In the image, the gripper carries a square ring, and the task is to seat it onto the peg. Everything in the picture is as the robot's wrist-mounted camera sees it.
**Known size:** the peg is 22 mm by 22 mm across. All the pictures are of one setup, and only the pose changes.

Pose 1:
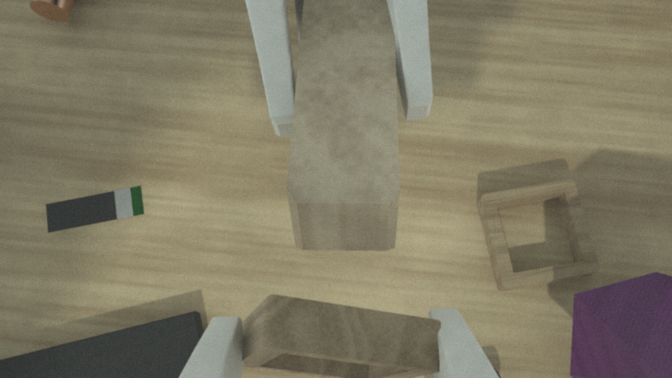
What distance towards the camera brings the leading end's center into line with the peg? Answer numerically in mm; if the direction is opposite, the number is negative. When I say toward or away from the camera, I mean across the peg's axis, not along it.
13

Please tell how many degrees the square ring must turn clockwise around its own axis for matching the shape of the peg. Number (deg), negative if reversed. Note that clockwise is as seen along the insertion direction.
-19

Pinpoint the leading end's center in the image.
[334, 321]

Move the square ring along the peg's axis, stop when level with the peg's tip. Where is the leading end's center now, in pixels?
[336, 258]

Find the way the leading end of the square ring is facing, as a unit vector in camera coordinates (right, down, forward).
[0.09, -0.92, 0.37]

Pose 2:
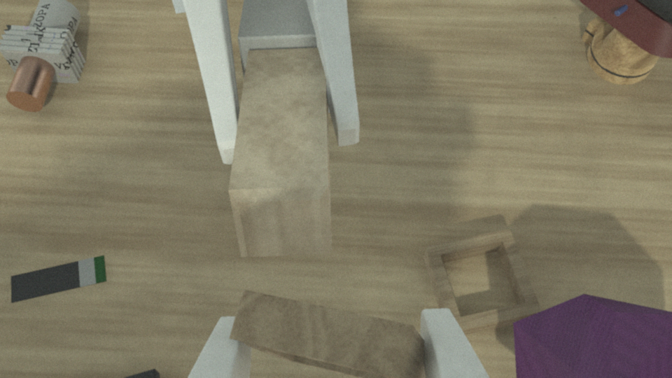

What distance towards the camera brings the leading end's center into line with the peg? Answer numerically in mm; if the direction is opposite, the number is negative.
4

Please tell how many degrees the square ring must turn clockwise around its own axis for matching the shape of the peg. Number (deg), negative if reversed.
8

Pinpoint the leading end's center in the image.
[343, 321]

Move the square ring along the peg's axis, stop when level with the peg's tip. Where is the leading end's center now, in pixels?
[340, 240]

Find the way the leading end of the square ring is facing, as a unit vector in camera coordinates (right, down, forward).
[0.23, -0.92, 0.30]

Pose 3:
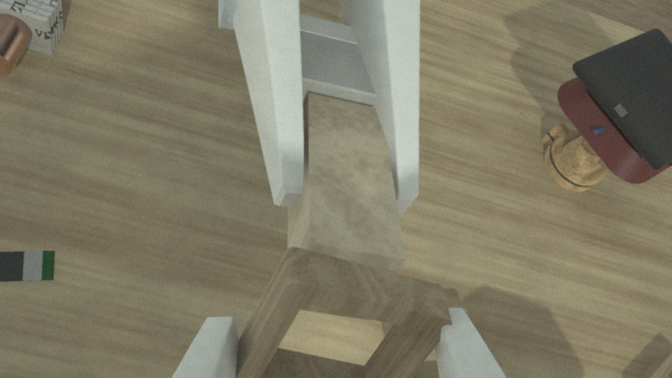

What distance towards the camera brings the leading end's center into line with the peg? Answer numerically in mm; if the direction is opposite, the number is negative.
-4

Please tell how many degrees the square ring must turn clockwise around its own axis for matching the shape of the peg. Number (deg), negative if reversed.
-7

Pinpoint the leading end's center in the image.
[335, 319]

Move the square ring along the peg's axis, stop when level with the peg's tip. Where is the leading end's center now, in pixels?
[333, 278]

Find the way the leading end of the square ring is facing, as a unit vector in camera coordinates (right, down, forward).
[-0.07, -0.63, 0.78]

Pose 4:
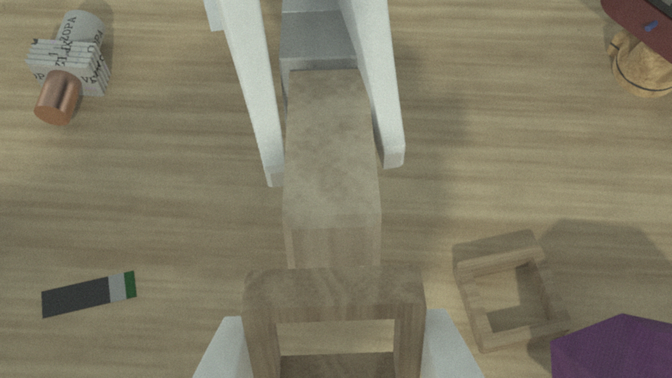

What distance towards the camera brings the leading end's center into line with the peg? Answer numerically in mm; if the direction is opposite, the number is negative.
0

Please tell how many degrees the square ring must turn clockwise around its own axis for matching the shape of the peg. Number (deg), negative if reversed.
0

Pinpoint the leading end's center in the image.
[335, 319]

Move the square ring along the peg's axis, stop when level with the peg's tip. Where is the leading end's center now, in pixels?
[333, 255]

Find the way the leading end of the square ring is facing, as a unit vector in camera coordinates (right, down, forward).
[-0.02, -0.68, 0.74]

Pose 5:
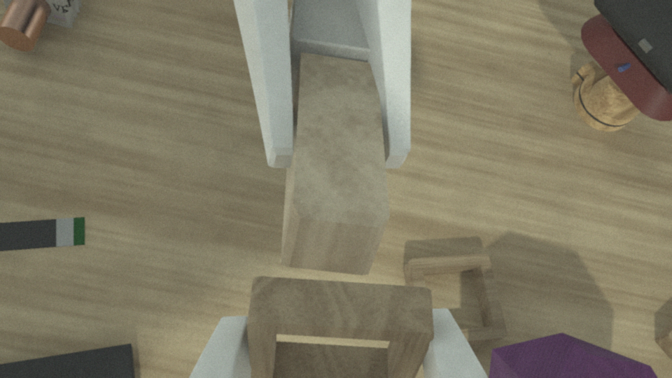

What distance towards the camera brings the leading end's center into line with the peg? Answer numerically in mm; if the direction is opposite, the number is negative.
-2

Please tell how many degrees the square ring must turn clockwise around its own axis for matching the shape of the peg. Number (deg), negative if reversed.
6

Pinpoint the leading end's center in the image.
[336, 320]

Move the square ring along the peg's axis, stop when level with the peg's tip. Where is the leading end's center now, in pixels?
[335, 243]

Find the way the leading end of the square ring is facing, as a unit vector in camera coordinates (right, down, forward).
[0.03, -0.80, 0.60]

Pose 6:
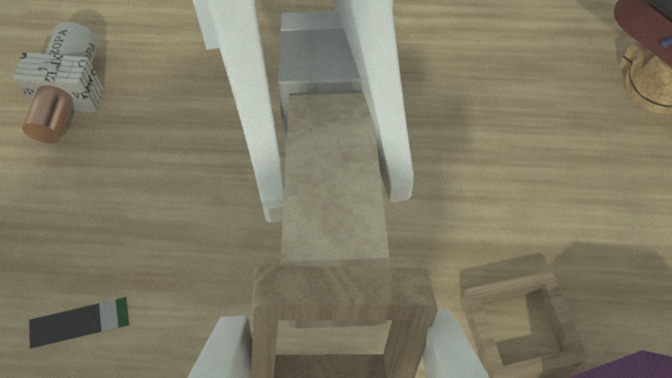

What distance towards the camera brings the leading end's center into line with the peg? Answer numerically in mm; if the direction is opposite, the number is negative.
2

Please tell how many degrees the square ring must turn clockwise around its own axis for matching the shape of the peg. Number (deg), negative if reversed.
-8

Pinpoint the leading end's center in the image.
[334, 319]

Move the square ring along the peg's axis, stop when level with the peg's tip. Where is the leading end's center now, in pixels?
[333, 306]

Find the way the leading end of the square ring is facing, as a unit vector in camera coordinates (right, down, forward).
[-0.08, -0.67, 0.74]

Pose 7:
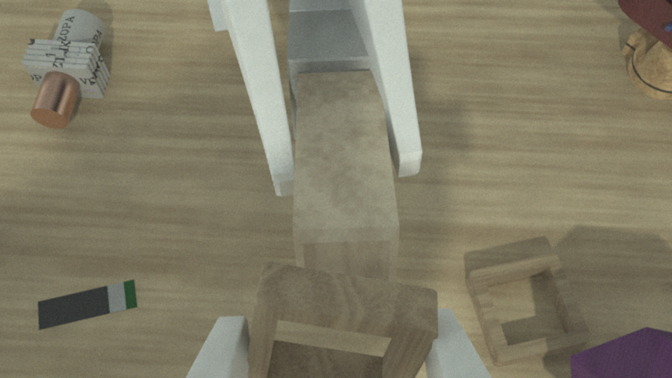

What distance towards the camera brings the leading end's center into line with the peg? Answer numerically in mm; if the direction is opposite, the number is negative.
5

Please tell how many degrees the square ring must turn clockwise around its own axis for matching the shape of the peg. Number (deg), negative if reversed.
-11

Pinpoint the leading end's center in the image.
[337, 319]

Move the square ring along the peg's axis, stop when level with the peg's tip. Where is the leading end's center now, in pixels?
[336, 284]

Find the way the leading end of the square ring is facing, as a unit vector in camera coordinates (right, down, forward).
[0.08, -0.74, 0.67]
